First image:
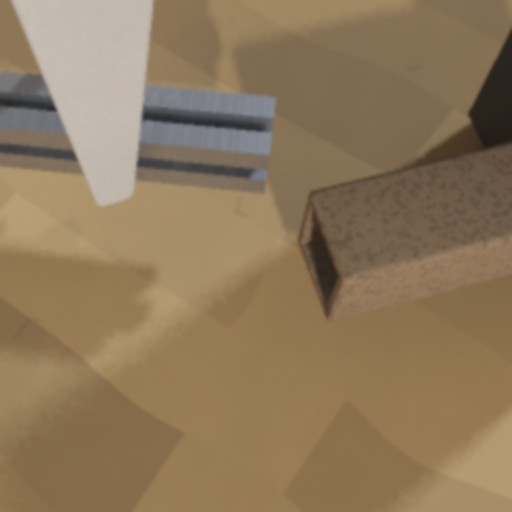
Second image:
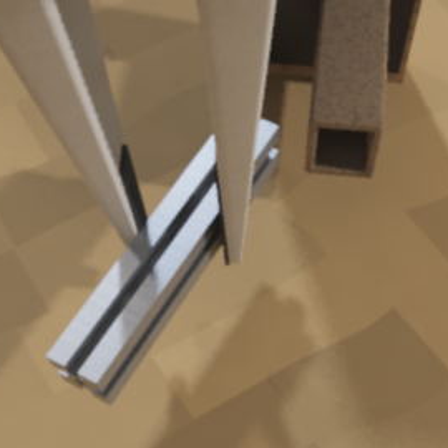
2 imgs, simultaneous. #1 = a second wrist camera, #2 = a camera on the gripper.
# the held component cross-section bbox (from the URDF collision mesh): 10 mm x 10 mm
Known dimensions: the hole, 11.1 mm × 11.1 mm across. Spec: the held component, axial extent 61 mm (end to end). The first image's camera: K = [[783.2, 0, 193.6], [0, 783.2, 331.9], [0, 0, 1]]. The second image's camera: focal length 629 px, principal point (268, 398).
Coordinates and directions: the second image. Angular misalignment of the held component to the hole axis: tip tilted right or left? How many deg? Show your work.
Tip at (256, 136)
50 mm back along its center line: (116, 330)
If it were straight, that would be at (224, 360)
The difference has a component of 113.2 px left
At about 5.79 px/mm, that's 113.2 / 5.79 = 19.6 mm
Its back end leans asin(19.6 / 50) = 23° that way, so its tip points right
=> Right, 23°
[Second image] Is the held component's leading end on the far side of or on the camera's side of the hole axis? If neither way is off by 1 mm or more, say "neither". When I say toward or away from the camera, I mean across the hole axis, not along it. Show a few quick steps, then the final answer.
The second image: tip at (256, 136), hole at (342, 151)
The first image: tip at (270, 146), hole at (318, 259)
Let g be the gap along the axis, d the offset away from the second image's camera, and s the offset to the right in the second image
s ≈ -17.7 mm
In the second image it looks -2.2 mm out along the axis: 0.72 g + 0.69 d + 0.06 s = -2.2
In the first image it looks 2.9 mm out along the axis: 0.96 g + 0.25 d - 0.1 s = 2.9
Solving: g = 2.2 mm, d = -4.0 mm
=> Camera's side
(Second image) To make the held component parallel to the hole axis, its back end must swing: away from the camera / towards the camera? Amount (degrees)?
Towards, 1°
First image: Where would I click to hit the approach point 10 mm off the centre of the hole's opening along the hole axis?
(252, 275)
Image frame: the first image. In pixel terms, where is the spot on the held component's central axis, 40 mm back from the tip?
(5, 120)
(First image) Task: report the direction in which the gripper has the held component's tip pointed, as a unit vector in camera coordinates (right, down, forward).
[0.99, 0.11, -0.06]
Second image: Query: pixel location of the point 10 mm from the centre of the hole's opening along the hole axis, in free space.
(339, 189)
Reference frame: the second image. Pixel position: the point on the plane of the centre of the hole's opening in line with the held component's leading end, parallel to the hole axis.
(257, 128)
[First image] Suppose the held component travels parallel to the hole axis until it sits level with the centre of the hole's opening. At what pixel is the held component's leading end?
(284, 143)
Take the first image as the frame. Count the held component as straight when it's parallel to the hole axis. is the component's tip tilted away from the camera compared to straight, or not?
no
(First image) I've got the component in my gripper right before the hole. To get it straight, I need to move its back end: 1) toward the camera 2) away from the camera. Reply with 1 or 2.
1
